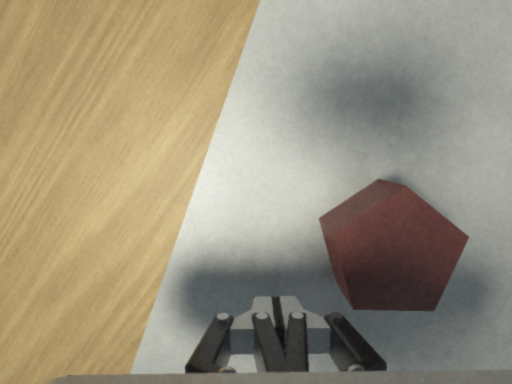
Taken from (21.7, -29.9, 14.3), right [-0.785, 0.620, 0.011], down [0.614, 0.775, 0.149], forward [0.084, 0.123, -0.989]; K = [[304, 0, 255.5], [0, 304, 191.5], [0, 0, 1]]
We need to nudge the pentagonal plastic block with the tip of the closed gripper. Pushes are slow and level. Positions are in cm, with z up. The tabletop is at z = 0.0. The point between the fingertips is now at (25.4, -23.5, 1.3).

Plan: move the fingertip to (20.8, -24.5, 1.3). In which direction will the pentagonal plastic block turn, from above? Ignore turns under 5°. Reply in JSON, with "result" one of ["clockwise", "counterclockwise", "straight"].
{"result": "clockwise"}

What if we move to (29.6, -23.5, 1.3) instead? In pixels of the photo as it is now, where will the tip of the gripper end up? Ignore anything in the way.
(205, 358)

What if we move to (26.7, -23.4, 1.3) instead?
(254, 326)
